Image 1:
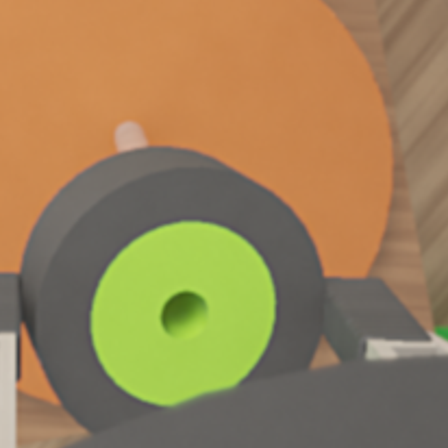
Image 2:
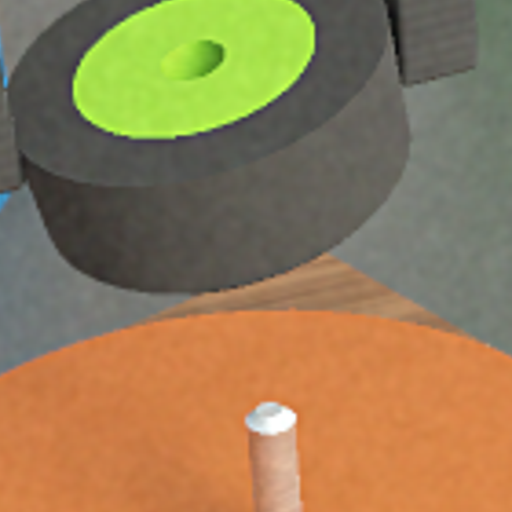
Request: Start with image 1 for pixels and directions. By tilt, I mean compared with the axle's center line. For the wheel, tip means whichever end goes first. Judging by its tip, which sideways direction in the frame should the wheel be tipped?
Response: Right

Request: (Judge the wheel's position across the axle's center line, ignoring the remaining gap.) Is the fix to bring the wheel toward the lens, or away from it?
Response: Toward the lens, 8.1 mm.

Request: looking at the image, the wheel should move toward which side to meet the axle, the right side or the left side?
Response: the right side

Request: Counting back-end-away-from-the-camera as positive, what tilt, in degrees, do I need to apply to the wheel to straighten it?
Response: 1.8 degrees

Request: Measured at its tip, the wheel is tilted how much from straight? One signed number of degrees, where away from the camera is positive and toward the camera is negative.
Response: +1.8°

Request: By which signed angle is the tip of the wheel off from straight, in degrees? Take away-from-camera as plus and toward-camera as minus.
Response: +1.8°
